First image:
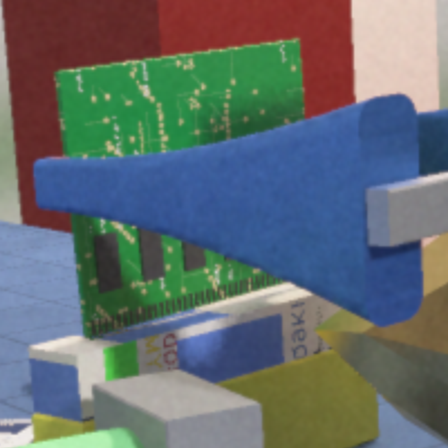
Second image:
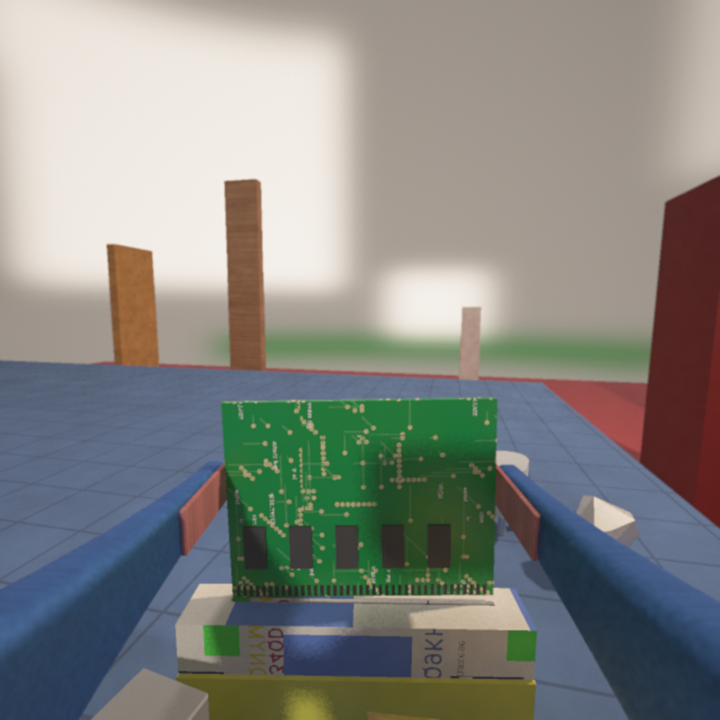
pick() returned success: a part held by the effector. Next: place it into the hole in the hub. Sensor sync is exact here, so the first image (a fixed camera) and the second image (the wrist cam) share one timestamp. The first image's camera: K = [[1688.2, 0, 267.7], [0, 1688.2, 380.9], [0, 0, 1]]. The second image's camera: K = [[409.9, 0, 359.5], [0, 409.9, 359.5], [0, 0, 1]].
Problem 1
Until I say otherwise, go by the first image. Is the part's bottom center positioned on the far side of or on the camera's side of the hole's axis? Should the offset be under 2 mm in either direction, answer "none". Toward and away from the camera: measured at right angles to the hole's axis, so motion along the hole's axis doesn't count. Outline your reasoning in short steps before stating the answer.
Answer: The first image: bottom at [207, 304], hole at [211, 309]
The second image: bottom at [362, 595], hole at [362, 601]
Let g be the gap along the axis, d the offset away from the first image's camera, and s the offset to the right in the first image
s ≈ -0.9 mm
In the first image it looks 1.3 mm out along the axis: 0.98 g + 0.19 d = 1.3
In the second image it looks 0.0 mm across the axis (right is positive): 0.7 d + 0.72 s = 0.0
Solving: g = 1.1 mm, d = 0.9 mm
=> none

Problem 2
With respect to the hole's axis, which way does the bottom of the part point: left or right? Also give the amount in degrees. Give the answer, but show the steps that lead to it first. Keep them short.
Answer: Bottom at [207, 304]
50 mm back along its center line: [189, 104]
If it were straight, that would be at [194, 103]
The difference has a component of 5.1 px left
At about 4.09 px/mm, that's 5.1 / 4.09 = 1.2 mm
Its rear end leans asin(1.2 / 50) = 1° that way, so its bottom points right
=> 1° right

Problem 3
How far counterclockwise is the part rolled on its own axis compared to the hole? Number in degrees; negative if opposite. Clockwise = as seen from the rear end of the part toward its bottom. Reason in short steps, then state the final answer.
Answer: Across its bottom, its midline runs from [91, 336] to [310, 275]
Matched to the hole, that would run from [91, 336] to [310, 275]
So it's rolled about 0°
=> 0

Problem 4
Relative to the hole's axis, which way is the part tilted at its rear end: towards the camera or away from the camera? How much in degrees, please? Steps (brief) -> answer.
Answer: If it were straight, the part would be seen about 79° from end-on
It's seen about 79° from end-on
Its rear end leans 79 - 79 = 0°
=> 0°
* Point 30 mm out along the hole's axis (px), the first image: [204, 190]
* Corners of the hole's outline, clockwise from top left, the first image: [91, 338], [312, 283], [318, 283], [96, 339]
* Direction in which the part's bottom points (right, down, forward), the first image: [0.08, 0.97, 0.24]
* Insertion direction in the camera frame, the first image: [0.06, 0.97, 0.23]
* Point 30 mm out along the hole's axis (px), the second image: [362, 509]
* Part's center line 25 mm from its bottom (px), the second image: [360, 519]
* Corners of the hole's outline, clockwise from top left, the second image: [237, 597], [488, 601], [490, 605], [235, 601]
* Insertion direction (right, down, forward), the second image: [-0.01, 0.99, 0.13]
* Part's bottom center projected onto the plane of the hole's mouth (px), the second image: [362, 598]
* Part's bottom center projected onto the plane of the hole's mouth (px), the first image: [208, 308]

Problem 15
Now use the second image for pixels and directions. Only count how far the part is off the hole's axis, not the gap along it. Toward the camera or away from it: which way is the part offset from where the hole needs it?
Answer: Away

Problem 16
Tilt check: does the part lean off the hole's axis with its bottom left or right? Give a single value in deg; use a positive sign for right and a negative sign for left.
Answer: 1

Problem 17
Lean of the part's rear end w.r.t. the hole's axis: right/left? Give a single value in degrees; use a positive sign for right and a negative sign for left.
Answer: -1

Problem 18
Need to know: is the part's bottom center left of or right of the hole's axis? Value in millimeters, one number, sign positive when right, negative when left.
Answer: 0.0

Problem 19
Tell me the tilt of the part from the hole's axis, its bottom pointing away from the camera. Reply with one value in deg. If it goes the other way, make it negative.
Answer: -1
